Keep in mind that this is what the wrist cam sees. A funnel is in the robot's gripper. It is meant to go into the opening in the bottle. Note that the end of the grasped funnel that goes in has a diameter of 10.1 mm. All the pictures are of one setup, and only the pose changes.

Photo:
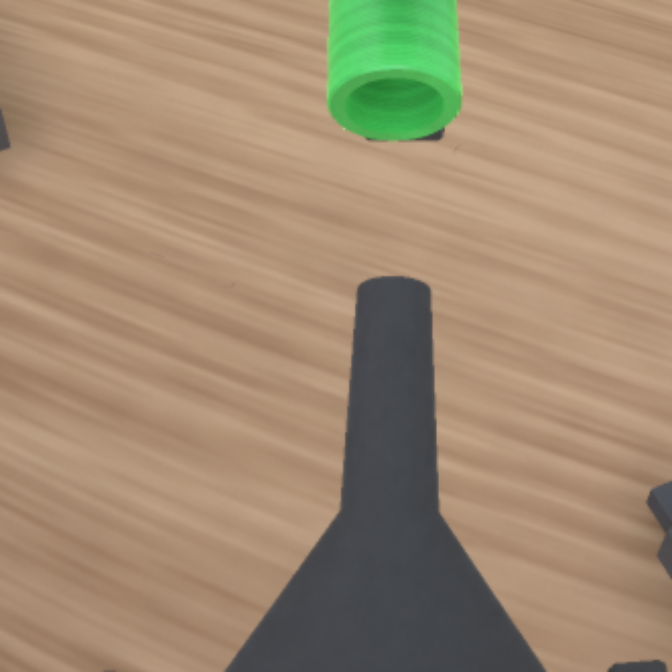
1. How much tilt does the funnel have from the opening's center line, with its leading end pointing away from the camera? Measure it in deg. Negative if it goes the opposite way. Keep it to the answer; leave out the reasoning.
-1

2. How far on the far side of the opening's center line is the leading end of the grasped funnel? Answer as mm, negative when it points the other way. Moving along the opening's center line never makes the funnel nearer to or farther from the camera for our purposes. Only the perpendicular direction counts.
-3
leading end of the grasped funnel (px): [394, 290]
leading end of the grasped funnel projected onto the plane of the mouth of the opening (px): [390, 94]

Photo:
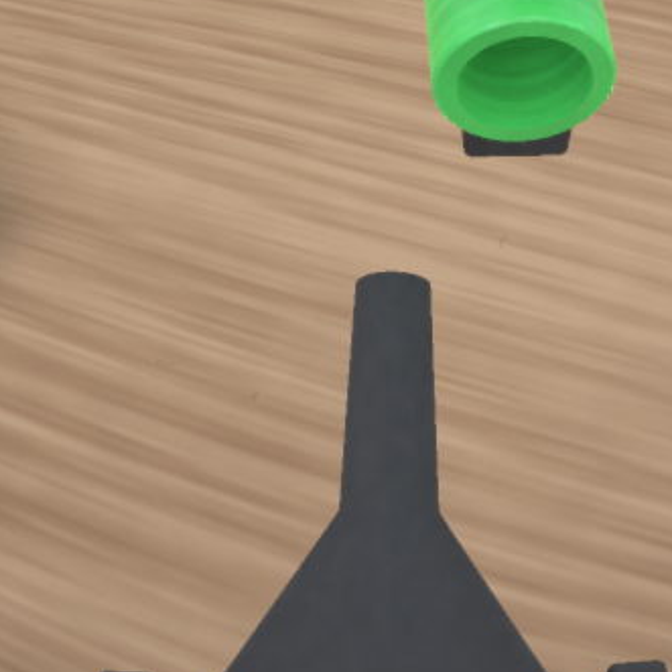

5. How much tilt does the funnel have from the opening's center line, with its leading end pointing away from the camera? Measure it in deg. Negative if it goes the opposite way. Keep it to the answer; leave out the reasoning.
-10

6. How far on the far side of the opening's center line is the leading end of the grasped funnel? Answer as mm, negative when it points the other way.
28
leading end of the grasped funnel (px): [393, 285]
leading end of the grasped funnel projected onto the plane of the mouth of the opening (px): [392, 267]

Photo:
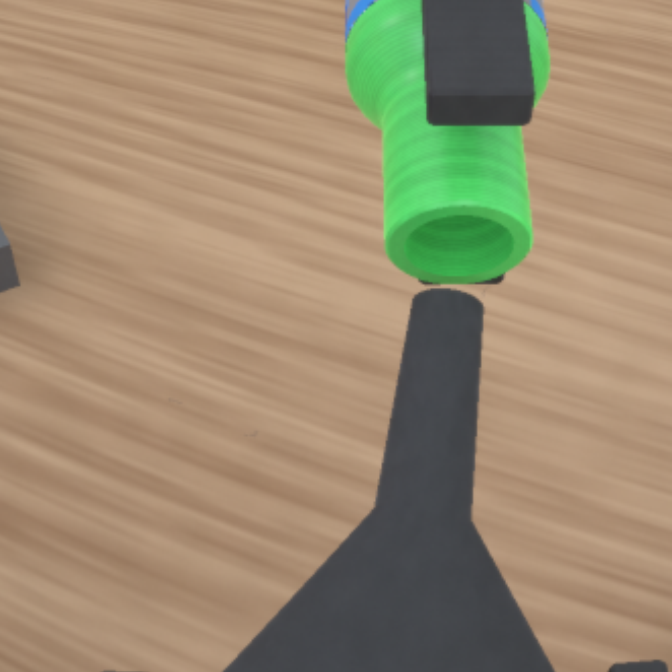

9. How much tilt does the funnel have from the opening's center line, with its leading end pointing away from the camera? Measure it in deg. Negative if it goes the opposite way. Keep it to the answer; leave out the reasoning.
-3

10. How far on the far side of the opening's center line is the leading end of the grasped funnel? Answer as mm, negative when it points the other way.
4
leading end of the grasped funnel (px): [447, 305]
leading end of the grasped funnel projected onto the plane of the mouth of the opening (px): [445, 269]

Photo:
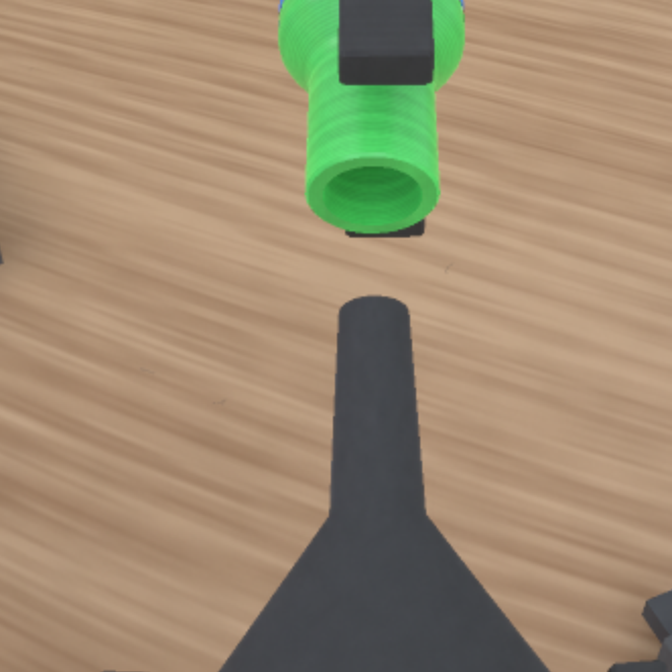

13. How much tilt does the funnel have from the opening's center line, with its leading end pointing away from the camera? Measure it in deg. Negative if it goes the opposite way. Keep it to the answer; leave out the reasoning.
0

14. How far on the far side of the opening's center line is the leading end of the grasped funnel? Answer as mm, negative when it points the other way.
0
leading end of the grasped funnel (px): [374, 313]
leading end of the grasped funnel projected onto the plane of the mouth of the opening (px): [372, 196]

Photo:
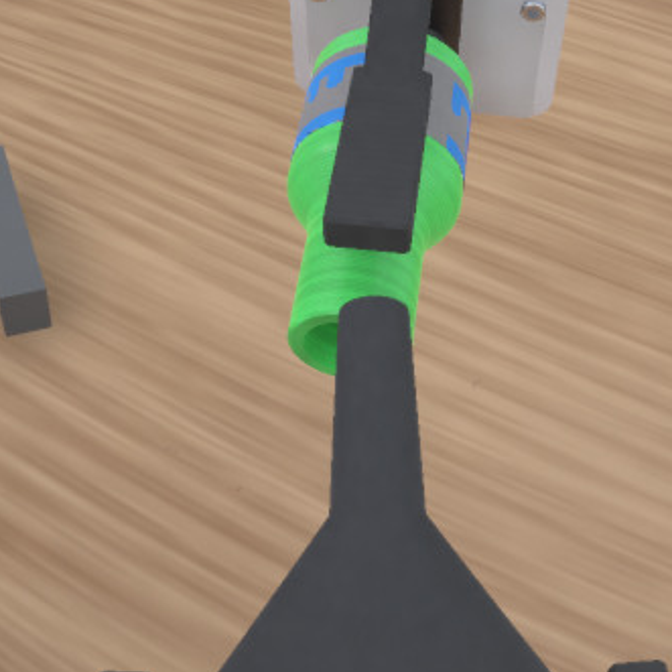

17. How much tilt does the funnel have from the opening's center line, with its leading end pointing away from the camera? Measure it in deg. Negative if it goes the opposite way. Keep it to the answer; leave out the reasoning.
-3

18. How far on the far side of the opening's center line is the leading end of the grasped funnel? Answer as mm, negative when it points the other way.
-19
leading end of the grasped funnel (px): [374, 313]
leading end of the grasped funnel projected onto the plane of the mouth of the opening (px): [381, 266]

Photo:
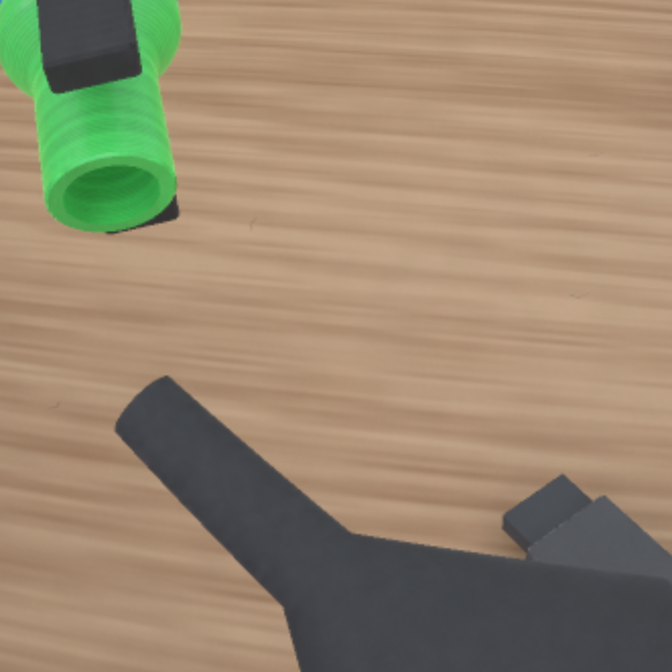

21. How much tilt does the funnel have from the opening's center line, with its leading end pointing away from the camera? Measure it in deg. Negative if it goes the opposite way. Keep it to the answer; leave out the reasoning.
-5

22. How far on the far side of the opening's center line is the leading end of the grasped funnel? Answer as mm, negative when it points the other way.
-7
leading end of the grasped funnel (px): [142, 405]
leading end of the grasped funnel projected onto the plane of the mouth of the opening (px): [101, 162]

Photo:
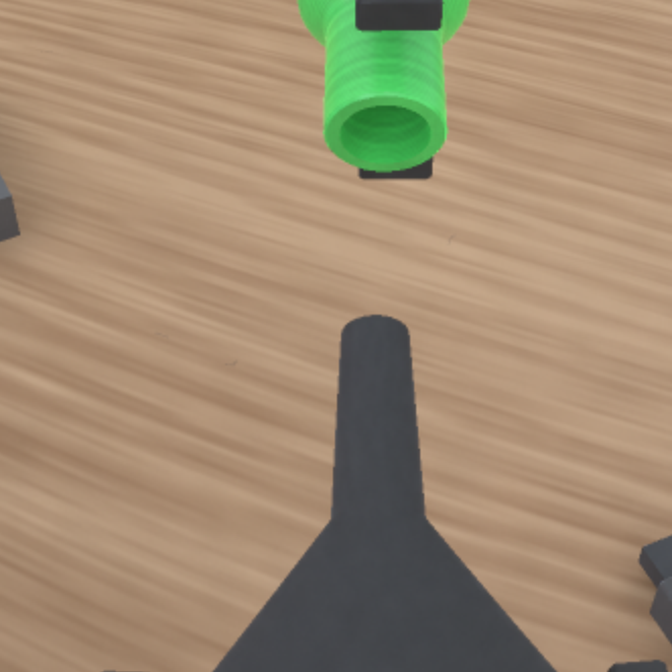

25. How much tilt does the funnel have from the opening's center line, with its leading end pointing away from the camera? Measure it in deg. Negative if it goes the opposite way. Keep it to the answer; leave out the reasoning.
7
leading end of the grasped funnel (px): [375, 335]
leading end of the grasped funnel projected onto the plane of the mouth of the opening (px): [372, 135]

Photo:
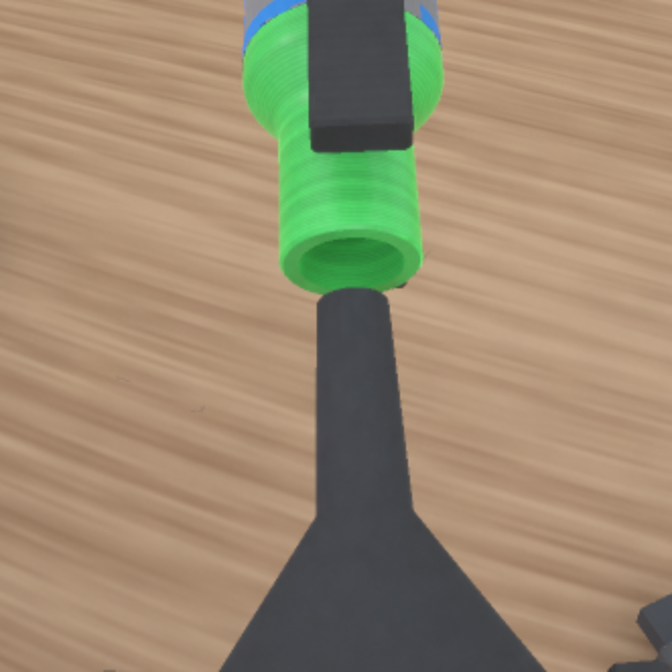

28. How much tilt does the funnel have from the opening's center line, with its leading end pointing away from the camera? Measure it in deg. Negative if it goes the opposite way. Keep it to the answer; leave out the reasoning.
0

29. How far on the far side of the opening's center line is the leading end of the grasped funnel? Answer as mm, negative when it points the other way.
0
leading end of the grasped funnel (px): [352, 304]
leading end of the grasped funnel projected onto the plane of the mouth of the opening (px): [350, 263]
